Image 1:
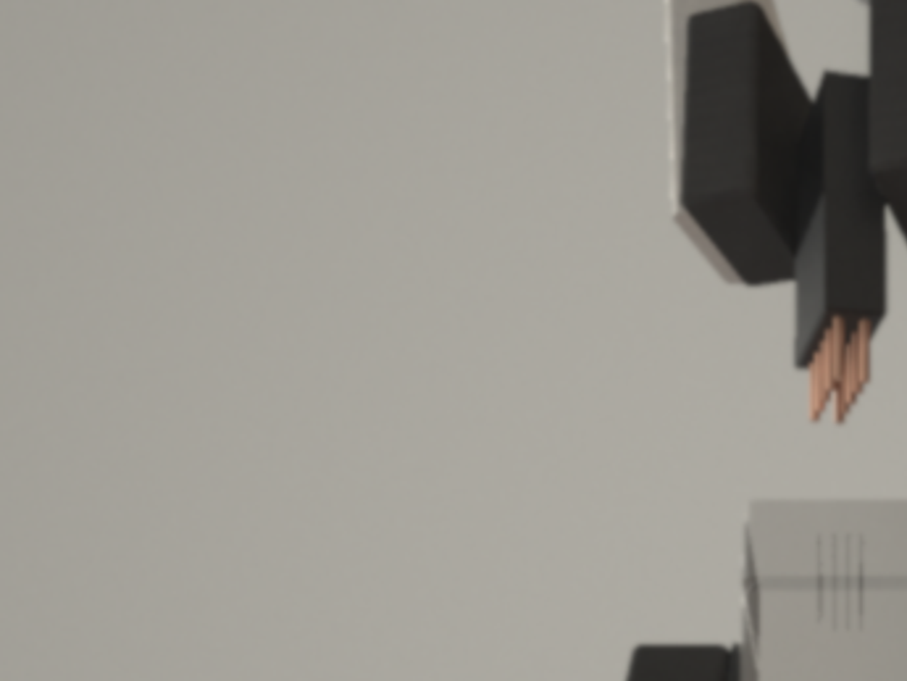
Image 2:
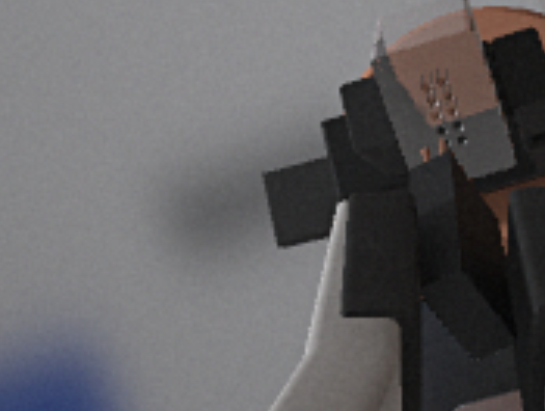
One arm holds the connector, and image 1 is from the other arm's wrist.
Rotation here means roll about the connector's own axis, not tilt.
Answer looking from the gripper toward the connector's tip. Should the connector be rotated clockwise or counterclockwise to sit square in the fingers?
clockwise

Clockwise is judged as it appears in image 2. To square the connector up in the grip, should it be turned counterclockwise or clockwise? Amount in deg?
clockwise, 31°

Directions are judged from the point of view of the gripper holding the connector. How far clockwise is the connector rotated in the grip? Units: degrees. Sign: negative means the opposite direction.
-31

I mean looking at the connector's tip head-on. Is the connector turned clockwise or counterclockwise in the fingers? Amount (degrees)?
clockwise, 31°

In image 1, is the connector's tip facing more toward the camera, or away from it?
toward
